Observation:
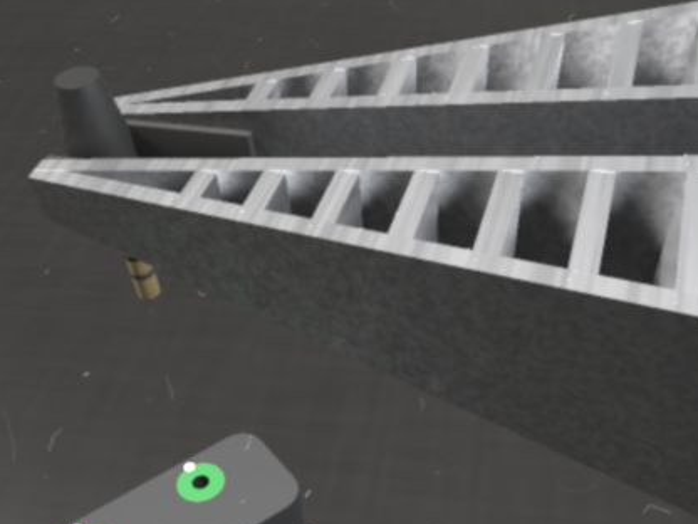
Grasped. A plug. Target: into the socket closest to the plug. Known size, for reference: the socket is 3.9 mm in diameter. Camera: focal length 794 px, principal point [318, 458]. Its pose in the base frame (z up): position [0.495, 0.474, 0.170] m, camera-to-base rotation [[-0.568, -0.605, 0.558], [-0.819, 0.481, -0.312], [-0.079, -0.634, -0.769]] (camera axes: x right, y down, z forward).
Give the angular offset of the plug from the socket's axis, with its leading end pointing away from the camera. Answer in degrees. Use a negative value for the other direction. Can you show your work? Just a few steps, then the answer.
Leading end at [150, 294]
30 mm back along its center line: [88, 112]
If it were straight, that would be at [93, 108]
The difference has a component of 3.0 px towards the camera
At about 3.64 px/mm, that's 3.0 / 3.64 = 0.8 mm
Its rear end leans asin(0.8 / 30) = 2° that way, so its leading end points away from the camera
Answer: 2

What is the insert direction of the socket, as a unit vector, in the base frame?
[0.00, 0.00, -1.00]

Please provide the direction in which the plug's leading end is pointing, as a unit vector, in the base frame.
[0.02, -0.03, -1.00]

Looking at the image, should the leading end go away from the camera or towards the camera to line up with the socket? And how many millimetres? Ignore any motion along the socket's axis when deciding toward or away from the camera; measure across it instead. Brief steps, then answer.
Leading end at [150, 294], socket at [200, 482]
Gap along the axis ≈ 49.9 mm
Pushed straight in, it lands at [209, 487]
Its miss has a component of 7.3 px towards the camera
Scale that way ≈ 3.74 px/mm
Offset = 7.3 / 3.74 = 2.0 mm
Answer: Away, 2.0 mm

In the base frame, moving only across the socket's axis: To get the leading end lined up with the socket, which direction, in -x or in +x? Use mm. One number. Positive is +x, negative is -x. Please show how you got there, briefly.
Move right ≈ -1.3 mm, along [-0.28, -0.96, 0.00]
Move away from the camera ≈ 1.9 mm, along [0.96, -0.28, 0.00]
x: -1.3 × -0.28 + 1.9 × 0.96 = 2.2 mm
Answer: 2.2

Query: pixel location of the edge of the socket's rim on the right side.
[209, 479]

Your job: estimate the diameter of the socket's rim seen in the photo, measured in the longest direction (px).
19 px

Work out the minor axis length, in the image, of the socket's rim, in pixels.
14 px

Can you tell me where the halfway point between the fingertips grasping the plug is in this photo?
[71, 157]

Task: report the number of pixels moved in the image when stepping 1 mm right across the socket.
4.9

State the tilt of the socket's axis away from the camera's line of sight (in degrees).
40°

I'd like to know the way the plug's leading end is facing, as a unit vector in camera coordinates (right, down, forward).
[0.09, 0.61, 0.79]

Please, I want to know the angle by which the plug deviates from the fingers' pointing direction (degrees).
90°
